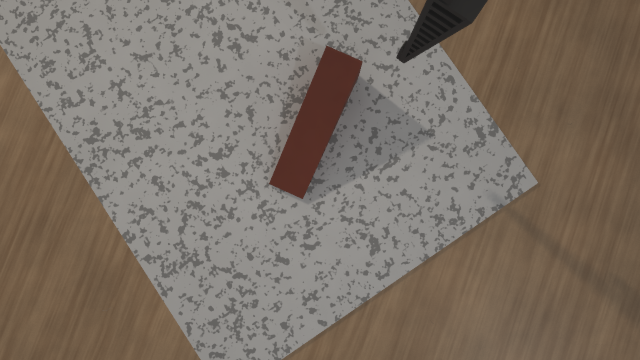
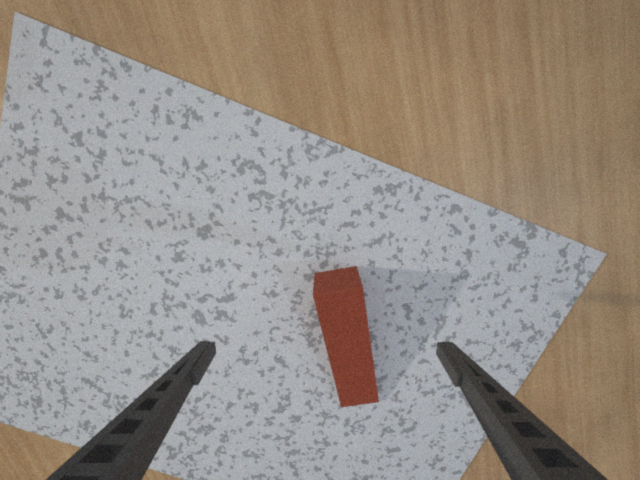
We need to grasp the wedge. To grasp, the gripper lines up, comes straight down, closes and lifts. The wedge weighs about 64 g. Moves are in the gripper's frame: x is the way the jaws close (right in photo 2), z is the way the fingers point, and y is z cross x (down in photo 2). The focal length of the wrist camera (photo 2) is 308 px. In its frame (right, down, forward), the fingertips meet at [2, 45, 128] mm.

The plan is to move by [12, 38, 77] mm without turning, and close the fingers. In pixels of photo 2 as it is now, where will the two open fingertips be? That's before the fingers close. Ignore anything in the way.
[276, 330] and [408, 330]

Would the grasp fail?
No

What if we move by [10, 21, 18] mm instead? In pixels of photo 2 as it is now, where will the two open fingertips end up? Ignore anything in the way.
[253, 363] and [441, 364]

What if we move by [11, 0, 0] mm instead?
[243, 347] and [464, 347]

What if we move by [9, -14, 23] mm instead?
[248, 292] and [439, 292]

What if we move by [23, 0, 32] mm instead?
[282, 311] and [459, 311]
